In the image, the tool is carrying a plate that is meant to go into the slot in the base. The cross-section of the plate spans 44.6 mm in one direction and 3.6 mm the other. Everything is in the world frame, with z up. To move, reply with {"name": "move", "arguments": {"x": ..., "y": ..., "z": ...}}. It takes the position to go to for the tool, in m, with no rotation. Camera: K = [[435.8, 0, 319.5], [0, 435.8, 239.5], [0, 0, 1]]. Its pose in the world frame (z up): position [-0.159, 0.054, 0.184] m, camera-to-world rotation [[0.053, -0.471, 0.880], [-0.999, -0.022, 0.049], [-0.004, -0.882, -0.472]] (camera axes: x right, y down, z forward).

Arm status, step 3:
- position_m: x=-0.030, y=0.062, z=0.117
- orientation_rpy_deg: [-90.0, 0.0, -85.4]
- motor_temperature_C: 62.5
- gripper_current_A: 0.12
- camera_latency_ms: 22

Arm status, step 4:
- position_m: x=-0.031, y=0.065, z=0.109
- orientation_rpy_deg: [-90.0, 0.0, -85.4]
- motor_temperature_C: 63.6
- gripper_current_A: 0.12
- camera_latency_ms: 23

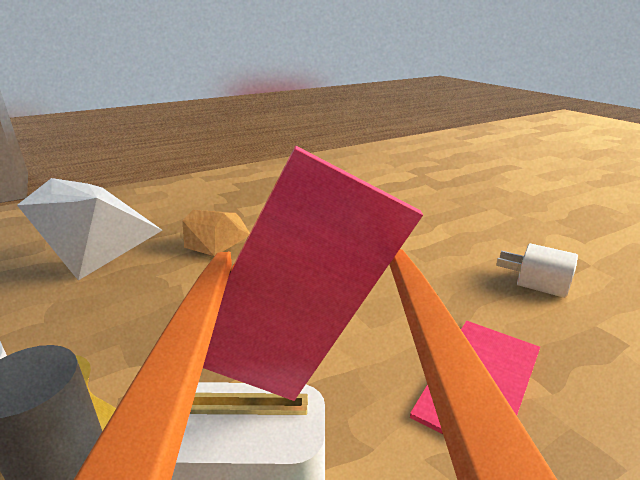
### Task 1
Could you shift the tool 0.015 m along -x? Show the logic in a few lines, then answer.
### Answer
Now at x=-0.031, y=0.065, z=0.109
Move by x=-0.015, y=0.000, z=0.000
x: -0.031 - 0.015 = -0.046
y: 0.065 + 0.000 = 0.065
z: 0.109 + 0.000 = 0.109
Final answer: {"name": "move", "arguments": {"x": -0.046, "y": 0.065, "z": 0.109}}
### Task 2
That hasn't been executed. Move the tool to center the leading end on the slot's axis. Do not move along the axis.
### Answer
{"name": "move", "arguments": {"x": -0.031, "y": 0.065, "z": 0.109}}
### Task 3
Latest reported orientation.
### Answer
[-90.0, 0.0, -85.4]
